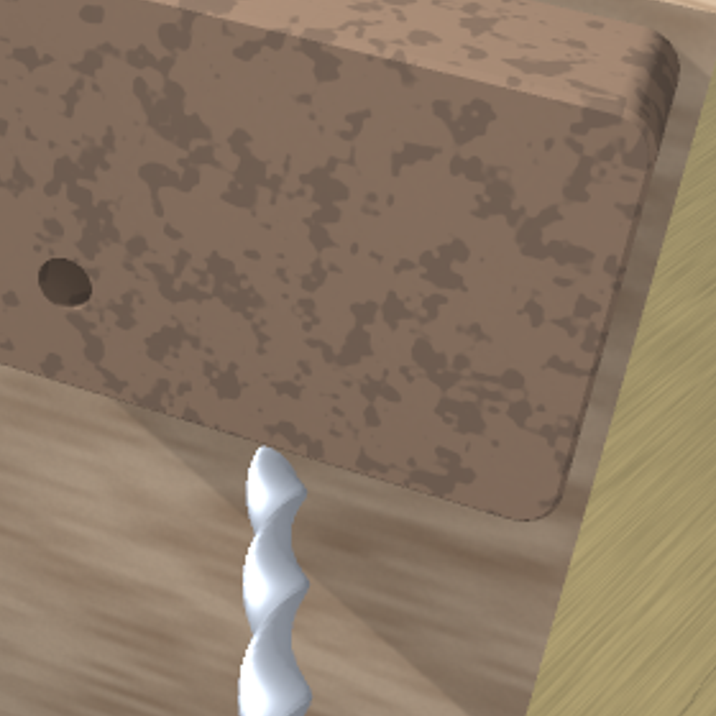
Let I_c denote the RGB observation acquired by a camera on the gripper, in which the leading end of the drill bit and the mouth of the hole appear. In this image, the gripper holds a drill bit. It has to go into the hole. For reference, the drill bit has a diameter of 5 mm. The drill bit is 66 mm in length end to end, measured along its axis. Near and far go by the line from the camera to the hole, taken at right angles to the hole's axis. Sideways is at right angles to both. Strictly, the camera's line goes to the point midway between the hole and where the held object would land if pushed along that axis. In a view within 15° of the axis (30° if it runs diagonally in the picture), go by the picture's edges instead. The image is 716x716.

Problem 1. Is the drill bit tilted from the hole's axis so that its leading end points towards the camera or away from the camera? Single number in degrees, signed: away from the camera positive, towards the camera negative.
13

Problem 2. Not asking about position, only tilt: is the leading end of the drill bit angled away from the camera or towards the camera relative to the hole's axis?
away

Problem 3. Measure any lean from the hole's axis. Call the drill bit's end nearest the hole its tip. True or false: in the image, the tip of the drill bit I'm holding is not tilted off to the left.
False

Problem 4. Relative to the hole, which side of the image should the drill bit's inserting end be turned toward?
Right

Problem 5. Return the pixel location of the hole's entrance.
x=64, y=283

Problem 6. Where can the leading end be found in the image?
x=277, y=468

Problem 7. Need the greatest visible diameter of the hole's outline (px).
59

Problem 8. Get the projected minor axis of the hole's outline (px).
46

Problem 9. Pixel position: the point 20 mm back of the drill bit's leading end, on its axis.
x=276, y=616

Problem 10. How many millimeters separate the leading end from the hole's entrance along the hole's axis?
19.3 mm

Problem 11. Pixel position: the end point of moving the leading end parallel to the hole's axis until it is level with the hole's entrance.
x=341, y=349
